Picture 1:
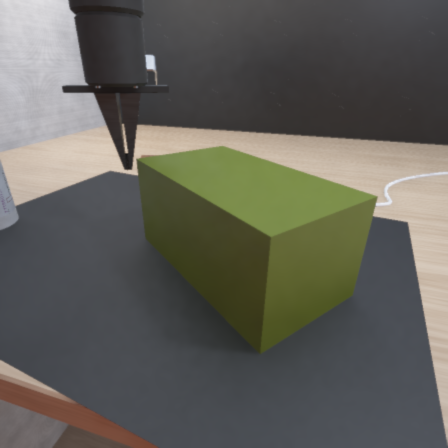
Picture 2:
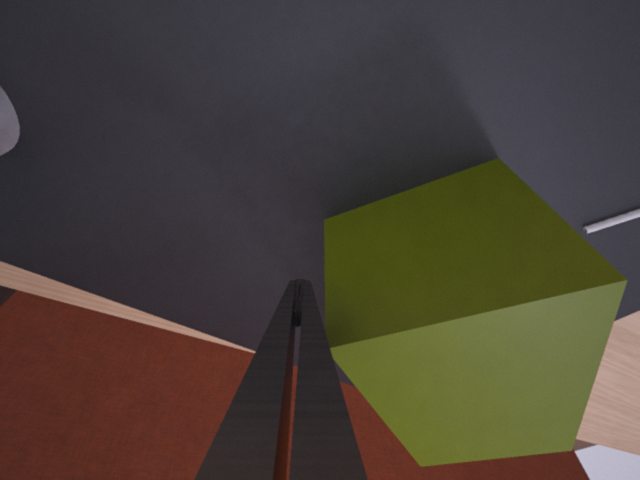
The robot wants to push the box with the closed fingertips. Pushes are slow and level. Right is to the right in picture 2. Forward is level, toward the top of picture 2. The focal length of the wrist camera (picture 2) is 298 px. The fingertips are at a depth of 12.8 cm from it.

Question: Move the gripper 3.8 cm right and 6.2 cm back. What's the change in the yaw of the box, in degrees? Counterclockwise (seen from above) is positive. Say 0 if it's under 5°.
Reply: 10

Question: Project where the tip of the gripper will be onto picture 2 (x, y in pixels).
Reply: [372, 359]

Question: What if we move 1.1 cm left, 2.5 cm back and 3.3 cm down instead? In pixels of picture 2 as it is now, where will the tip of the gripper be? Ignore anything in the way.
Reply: [286, 271]

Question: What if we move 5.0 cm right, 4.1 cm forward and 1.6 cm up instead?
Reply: [458, 237]

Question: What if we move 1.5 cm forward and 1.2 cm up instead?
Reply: [297, 284]

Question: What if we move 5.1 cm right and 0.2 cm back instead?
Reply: [420, 289]
